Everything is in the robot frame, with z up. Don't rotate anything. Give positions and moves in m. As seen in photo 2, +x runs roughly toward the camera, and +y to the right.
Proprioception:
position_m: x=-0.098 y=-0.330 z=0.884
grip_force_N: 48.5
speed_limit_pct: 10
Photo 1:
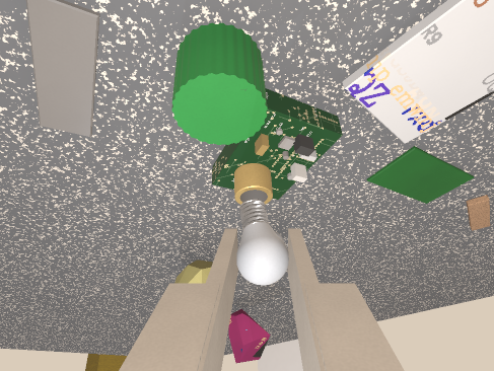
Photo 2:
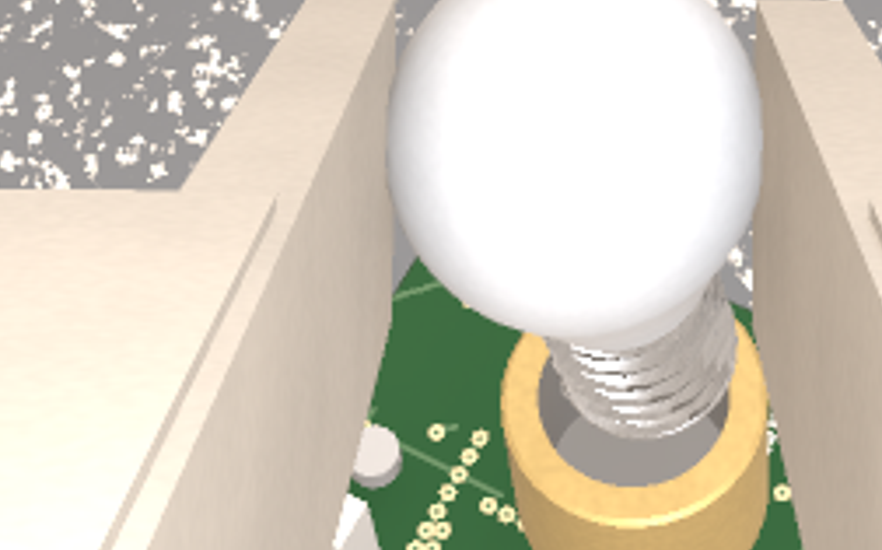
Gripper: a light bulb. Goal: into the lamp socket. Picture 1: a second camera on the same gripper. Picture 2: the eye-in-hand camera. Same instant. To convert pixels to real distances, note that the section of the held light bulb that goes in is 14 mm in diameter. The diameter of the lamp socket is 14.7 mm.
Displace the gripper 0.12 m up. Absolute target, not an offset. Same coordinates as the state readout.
x=-0.098 y=-0.330 z=1.004
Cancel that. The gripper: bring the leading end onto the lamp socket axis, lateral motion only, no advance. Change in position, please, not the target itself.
x=0.001 y=-0.001 z=0.000
